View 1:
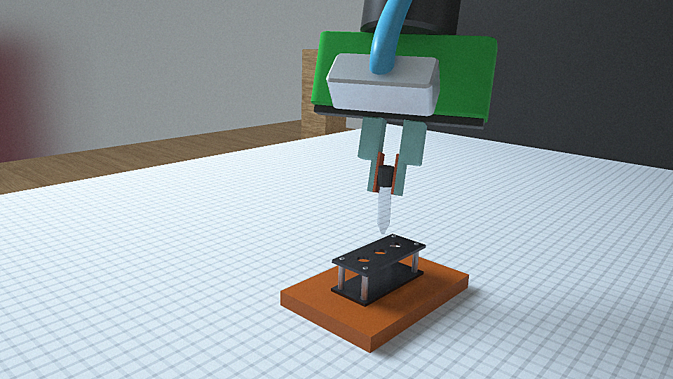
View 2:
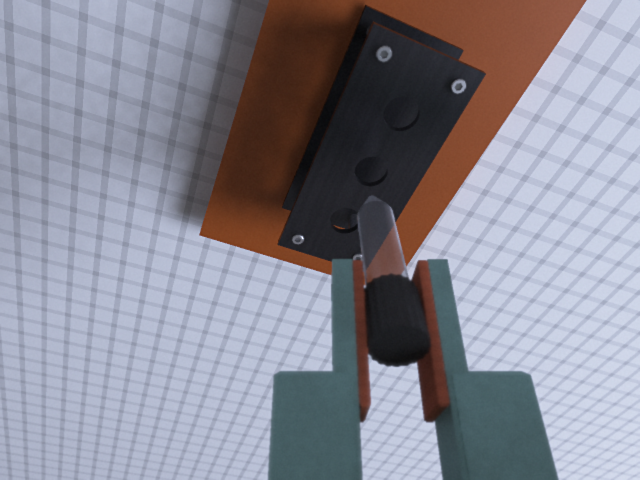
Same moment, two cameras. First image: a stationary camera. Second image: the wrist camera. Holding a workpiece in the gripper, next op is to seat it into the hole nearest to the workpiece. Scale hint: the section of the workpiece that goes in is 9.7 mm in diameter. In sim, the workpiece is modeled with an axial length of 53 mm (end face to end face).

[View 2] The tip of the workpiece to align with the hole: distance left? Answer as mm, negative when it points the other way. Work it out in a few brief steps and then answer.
Tip at [371, 199], hole at [371, 171]
Gap along the axis ≈ 14.6 mm
Pushed straight in, it lands at [367, 174]
Its miss has a component of 4.0 px left
Scale that way ≈ 3.26 px/mm
Offset = 4.0 / 3.26 = 1.2 mm
=> -1.2
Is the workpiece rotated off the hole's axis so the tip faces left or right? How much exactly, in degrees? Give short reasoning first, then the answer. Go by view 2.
Tip at [371, 199]
50 mm back along its center line: [396, 333]
If it were straight, that would be at [395, 334]
The difference has a component of 1.0 px right
At about 5.17 px/mm, that's 1.0 / 5.17 = 0.2 mm
Its rear end leans asin(0.2 / 50) = 0° that way
=> 0°
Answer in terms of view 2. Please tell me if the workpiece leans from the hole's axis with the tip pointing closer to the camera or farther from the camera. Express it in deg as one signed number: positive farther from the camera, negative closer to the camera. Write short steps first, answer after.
Tip at [371, 199]
50 mm back along its center line: [396, 333]
If it were straight, that would be at [395, 334]
The difference has a component of 1.2 px closer to the camera
At about 3.42 px/mm, that's 1.2 / 3.42 = 0.4 mm
Its rear end leans asin(0.4 / 50) = 0° that way
=> 0
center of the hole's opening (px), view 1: [380, 251]
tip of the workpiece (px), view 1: [382, 233]
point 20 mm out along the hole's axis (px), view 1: [381, 227]
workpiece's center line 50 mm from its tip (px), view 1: [386, 171]
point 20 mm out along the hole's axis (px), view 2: [377, 207]
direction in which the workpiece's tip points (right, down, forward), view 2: [0.00, -0.60, 0.80]
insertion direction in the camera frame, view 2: [0.00, -0.60, 0.80]
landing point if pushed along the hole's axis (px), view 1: [381, 251]
